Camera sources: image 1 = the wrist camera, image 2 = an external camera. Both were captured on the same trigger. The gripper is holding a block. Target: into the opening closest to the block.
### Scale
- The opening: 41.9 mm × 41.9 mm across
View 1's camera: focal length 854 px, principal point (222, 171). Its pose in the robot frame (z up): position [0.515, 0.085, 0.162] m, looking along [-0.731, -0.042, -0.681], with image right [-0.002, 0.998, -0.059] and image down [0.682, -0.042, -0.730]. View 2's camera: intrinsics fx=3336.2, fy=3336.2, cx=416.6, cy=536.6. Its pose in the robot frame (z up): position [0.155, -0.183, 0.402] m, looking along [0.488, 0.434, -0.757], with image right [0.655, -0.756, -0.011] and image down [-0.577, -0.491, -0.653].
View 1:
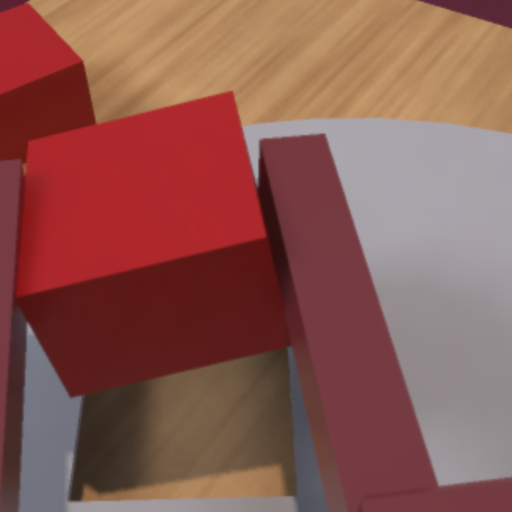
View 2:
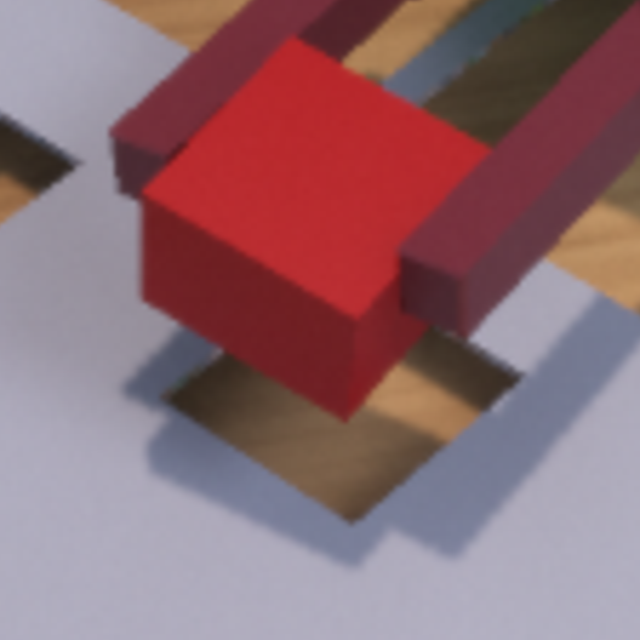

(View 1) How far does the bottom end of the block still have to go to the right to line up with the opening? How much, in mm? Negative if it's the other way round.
-0.9

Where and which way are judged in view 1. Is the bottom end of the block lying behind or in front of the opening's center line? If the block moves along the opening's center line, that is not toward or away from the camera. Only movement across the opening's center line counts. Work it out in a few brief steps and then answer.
View 1: bottom at (173, 287), opening at (185, 397)
View 2: bottom at (313, 280), opening at (342, 386)
Let g be the gap along the axis, d the offset away from view 1's camera, and s the offset to the right in view 1
s ≈ 0.9 mm
In view 1 it looks 19.4 mm out along the axis: 0.54 g + 0.84 d = 19.4
In view 2 it looks 16.3 mm out along the axis: 0.69 g - 0.6 d + 0.4 s = 16.3
Solving: g = 27.7 mm, d = 5.3 mm
Final answer: behind

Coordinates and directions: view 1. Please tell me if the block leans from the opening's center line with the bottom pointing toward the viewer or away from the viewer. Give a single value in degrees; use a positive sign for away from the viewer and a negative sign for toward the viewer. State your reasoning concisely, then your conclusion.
Bottom at (173, 287)
20 mm back along its center line: (143, 208)
If it were straight, that would be at (161, 210)
The difference has a component of 5.4 px away from the viewer
At about 4.26 px/mm, that's 5.4 / 4.26 = 1.3 mm
Its rear end leans asin(1.3 / 20) = 4° that way, so its bottom points toward the viewer
Final answer: -4

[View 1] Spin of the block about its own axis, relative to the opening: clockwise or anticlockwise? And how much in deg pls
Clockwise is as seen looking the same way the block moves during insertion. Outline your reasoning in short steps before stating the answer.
Across its bottom, its midline runs from (72, 311) to (275, 262)
Matched to the opening, that would run from (73, 301) to (276, 272)
So it's rolled about 7° anticlockwise
Final answer: 7° anticlockwise
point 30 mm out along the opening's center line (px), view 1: (170, 302)
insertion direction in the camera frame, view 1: [0.06, 0.73, 0.68]
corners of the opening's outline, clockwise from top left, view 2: (156, 397), (332, 256), (527, 375), (353, 525)
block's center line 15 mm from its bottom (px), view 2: (319, 219)
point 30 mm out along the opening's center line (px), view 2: (337, 251)
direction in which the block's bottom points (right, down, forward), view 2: [-0.08, 0.55, 0.83]
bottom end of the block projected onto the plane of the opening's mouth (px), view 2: (319, 404)
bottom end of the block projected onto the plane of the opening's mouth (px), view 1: (186, 374)

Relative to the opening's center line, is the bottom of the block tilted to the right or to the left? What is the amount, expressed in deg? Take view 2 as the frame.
5° left

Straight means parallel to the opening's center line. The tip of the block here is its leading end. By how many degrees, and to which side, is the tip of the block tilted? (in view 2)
5° to the left
